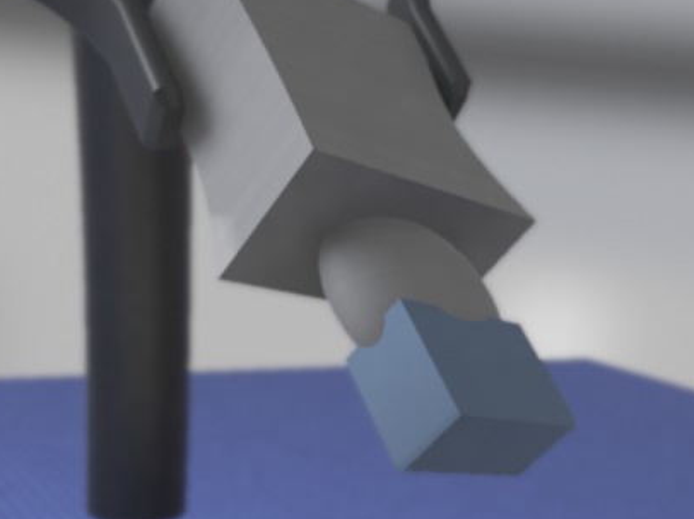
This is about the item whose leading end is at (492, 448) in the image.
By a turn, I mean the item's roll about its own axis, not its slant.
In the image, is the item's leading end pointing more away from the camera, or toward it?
Toward
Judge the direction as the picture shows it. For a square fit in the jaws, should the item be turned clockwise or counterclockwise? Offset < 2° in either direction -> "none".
Counterclockwise
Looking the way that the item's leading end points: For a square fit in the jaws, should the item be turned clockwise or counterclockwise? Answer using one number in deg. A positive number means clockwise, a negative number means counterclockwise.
20
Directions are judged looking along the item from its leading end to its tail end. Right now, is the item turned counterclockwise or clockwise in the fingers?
Clockwise
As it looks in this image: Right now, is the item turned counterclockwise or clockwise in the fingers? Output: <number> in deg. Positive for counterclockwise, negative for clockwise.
-20
